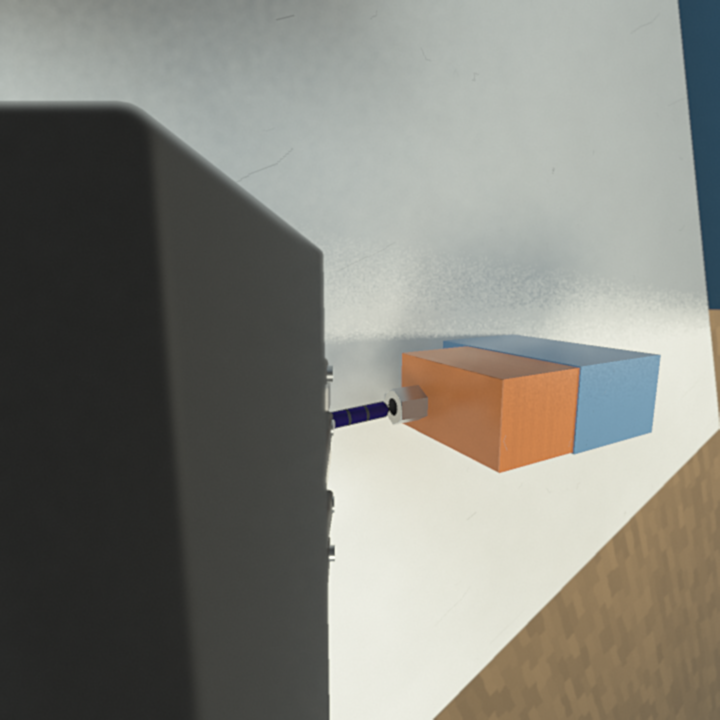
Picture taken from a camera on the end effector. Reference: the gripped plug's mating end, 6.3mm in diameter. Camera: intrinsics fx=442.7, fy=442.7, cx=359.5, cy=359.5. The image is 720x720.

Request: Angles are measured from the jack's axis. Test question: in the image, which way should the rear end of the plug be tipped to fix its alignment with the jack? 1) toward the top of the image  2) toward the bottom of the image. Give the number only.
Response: 1

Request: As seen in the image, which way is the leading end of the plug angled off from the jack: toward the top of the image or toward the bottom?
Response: top

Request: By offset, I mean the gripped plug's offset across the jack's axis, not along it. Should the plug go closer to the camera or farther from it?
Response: Farther
